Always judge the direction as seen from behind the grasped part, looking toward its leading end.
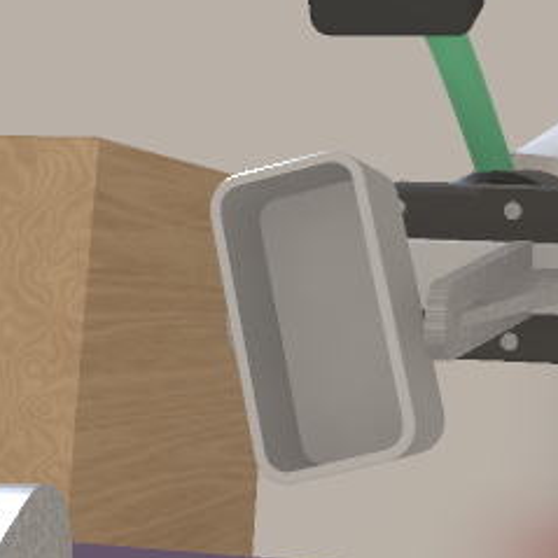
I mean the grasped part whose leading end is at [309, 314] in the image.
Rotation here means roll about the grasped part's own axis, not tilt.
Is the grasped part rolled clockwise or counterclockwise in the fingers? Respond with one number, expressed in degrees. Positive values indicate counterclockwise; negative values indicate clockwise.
-16

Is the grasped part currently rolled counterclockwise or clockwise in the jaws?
Clockwise
